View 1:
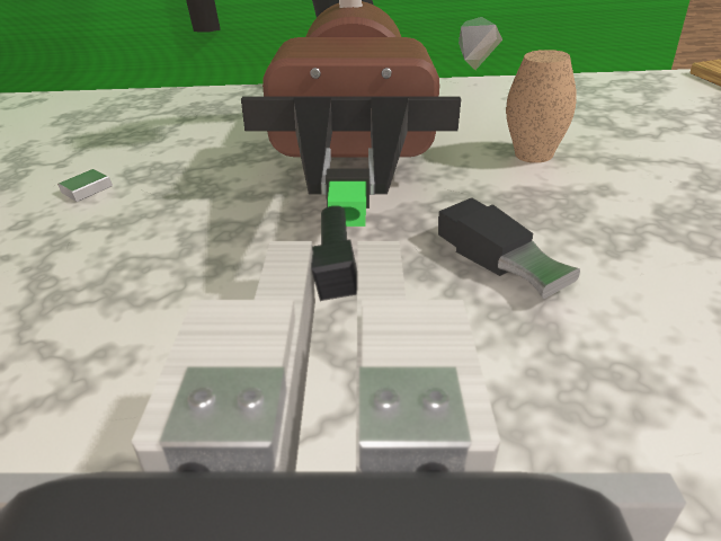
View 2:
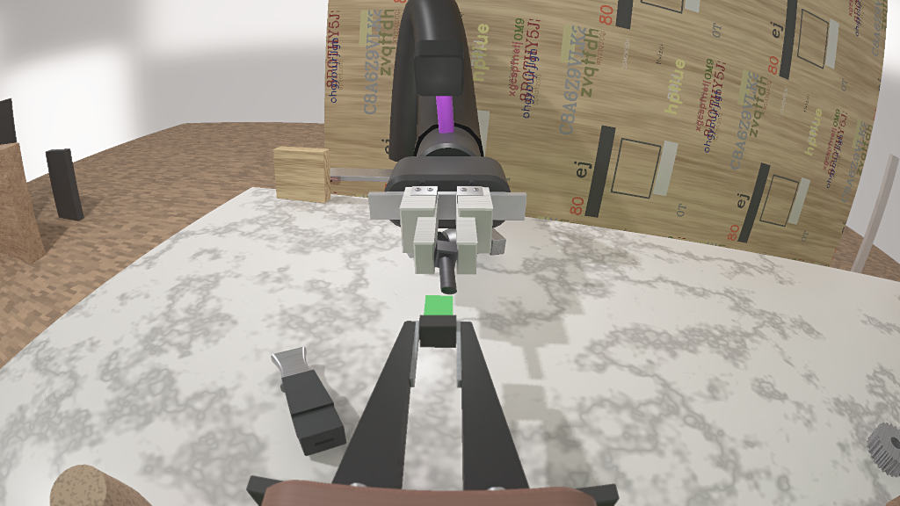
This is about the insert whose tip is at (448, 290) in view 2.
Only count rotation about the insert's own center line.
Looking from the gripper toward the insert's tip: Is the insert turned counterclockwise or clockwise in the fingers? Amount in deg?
counterclockwise, 10°
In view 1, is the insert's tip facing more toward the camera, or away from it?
away
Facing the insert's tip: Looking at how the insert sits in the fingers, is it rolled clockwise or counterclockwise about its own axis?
clockwise
